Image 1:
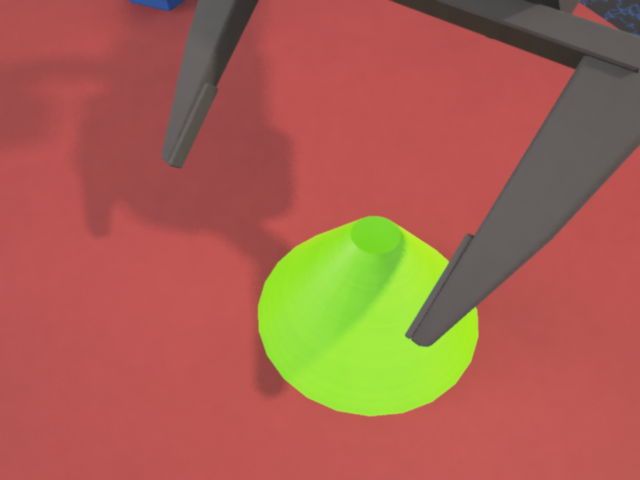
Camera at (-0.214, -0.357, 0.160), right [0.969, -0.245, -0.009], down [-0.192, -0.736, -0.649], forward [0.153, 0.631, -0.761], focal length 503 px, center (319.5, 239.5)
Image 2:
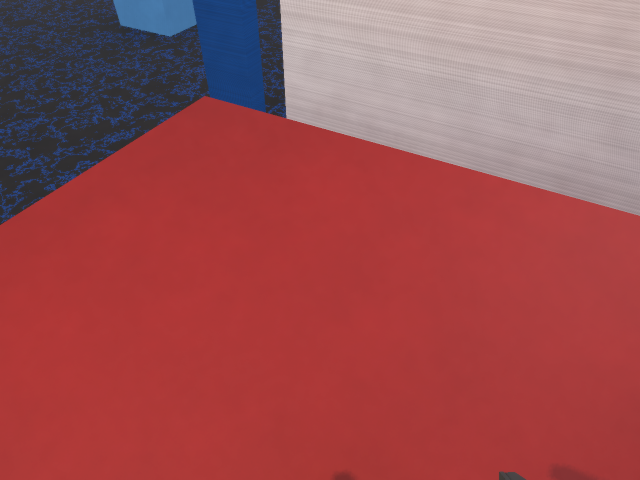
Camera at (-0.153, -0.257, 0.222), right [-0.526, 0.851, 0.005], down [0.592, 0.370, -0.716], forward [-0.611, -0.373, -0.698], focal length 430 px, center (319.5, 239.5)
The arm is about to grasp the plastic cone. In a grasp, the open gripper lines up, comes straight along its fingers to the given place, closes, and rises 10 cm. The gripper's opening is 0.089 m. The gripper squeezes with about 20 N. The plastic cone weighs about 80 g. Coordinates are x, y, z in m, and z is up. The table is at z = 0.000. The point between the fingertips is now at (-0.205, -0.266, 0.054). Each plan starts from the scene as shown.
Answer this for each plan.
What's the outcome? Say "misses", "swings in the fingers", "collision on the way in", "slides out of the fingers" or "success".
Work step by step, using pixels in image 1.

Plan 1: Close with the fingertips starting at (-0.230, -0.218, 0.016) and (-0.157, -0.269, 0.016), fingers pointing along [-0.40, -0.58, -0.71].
Open fingertips: (196, 226) and (422, 291)
Their height above the table: 0.016 m
Way in: a finger hits the plastic cone at (433, 258).
Answer: collision on the way in

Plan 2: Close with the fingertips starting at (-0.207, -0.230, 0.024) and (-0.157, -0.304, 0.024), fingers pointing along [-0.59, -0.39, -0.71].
Open fingertips: (259, 222) and (471, 374)
Their height above the table: 0.024 m
Way in: clear.
The fingers overlap it by 0.026 m from their tips.
They meet a corner or a slope.
That's too steep for friction to hold.
Answer: slides out of the fingers
